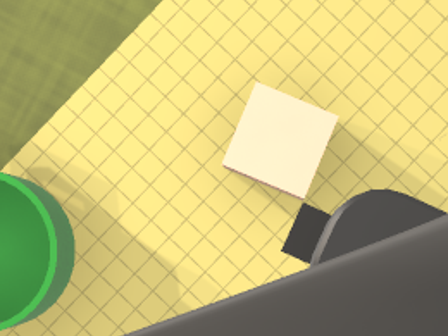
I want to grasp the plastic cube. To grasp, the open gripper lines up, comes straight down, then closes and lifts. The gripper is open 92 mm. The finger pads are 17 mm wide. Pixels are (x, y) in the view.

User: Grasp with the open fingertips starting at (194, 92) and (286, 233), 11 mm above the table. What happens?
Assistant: It slips out as the fingers close.
